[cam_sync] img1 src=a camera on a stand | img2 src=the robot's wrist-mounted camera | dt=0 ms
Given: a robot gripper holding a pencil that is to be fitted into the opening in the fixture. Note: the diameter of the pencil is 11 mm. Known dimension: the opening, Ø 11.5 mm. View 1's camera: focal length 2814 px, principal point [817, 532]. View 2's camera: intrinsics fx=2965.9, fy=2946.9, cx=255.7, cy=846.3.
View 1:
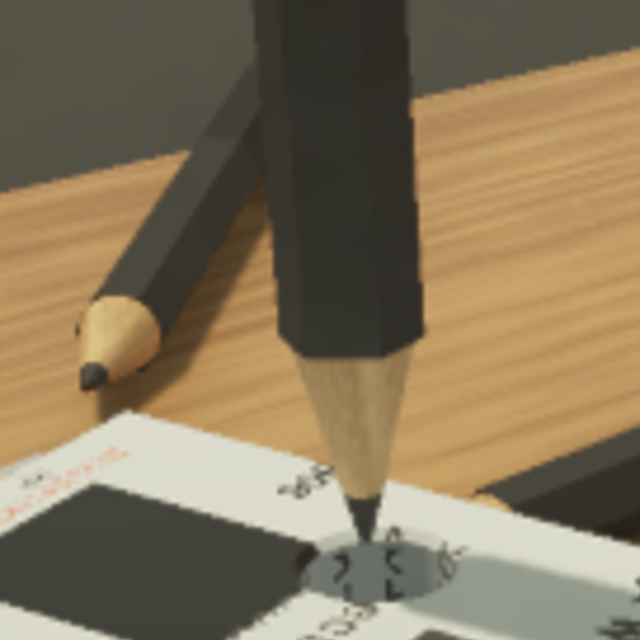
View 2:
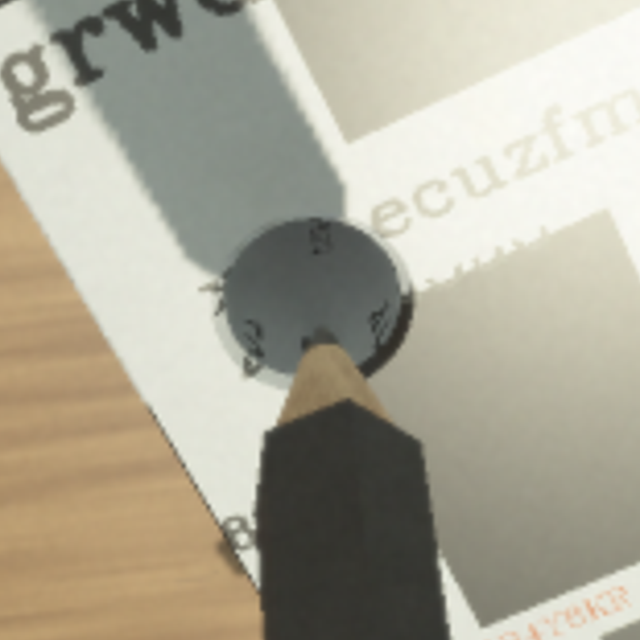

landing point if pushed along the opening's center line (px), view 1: [367, 560]
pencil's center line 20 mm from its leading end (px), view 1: [349, 294]
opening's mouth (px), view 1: [378, 564]
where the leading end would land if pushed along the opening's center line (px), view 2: [320, 318]
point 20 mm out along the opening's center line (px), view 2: [329, 462]

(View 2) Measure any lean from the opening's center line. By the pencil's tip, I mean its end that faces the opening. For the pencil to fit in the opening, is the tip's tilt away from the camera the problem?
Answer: No

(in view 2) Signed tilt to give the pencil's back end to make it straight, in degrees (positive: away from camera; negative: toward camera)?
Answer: -3°
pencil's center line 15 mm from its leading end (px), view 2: [335, 460]

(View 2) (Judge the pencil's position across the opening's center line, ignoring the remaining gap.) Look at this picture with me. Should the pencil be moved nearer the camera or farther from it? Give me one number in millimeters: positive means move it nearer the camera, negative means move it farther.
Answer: +1.1 mm
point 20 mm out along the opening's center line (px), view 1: [369, 325]
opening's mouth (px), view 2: [313, 305]
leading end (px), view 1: [366, 538]
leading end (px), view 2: [322, 332]
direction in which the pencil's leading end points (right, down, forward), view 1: [0.00, 0.91, 0.41]
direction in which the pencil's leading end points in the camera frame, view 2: [-0.04, -0.65, 0.76]

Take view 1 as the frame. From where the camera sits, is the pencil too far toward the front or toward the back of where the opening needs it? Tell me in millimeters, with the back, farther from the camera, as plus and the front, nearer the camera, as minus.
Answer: +0.7 mm

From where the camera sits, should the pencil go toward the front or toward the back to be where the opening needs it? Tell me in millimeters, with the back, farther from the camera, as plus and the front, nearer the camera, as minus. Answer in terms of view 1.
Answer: -0.7 mm

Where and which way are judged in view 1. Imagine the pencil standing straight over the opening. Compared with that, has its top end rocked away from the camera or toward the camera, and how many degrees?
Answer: Away from the camera, 2 degrees.

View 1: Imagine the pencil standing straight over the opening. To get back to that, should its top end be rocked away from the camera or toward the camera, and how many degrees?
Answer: Toward the camera, 2 degrees.
